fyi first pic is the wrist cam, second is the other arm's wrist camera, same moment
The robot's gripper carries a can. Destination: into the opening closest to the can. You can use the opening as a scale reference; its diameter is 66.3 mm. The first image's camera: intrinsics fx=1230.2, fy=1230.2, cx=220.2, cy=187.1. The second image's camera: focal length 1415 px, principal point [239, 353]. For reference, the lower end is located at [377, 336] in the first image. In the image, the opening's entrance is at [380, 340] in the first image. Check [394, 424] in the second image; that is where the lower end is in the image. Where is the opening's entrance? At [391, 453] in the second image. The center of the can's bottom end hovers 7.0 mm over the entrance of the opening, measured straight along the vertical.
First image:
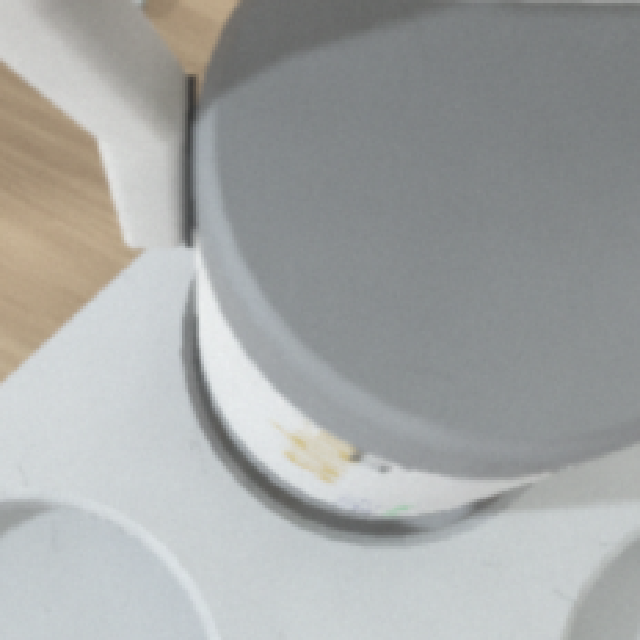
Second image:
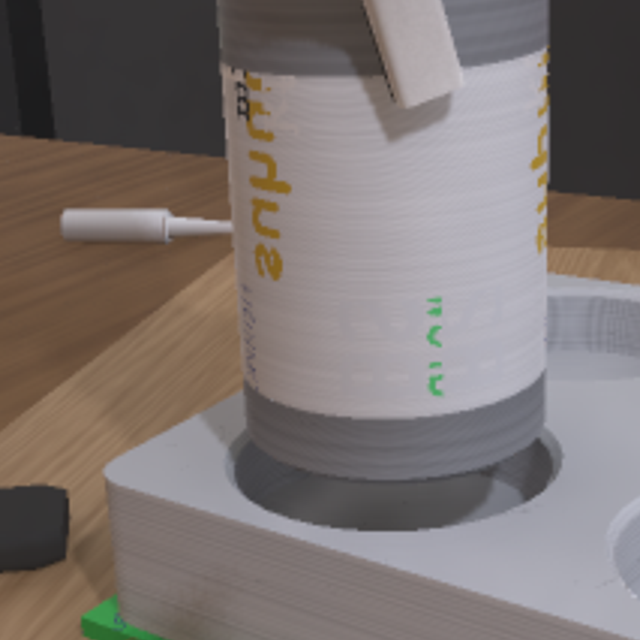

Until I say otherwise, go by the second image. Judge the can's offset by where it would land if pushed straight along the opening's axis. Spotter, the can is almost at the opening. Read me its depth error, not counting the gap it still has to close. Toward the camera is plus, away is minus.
+1 mm
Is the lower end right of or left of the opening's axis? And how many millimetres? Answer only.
Right, 1 mm
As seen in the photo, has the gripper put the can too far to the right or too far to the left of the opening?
It has put it too far to the right.
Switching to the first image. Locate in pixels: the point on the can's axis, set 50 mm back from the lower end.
[428, 261]
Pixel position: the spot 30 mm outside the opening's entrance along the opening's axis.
[406, 302]
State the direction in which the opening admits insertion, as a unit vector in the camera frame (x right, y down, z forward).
[-0.01, 0.31, 0.95]
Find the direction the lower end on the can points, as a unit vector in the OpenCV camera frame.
[-0.01, 0.31, 0.95]
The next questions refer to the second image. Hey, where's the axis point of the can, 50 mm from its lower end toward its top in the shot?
[387, 187]
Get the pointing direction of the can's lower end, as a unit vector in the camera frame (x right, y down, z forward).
[0.07, 0.94, 0.34]
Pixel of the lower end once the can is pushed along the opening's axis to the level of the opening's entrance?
[395, 455]
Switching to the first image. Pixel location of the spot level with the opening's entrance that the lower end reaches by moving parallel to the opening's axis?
[372, 344]
